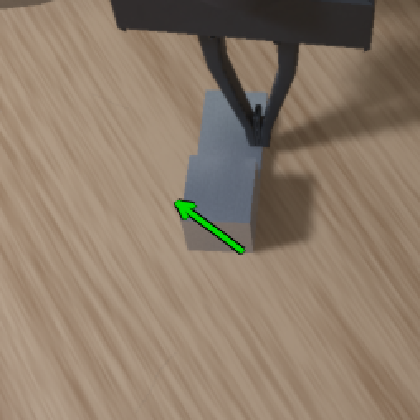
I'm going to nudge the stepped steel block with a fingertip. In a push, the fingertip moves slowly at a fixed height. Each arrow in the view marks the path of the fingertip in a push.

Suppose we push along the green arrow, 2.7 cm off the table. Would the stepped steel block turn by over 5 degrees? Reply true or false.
true
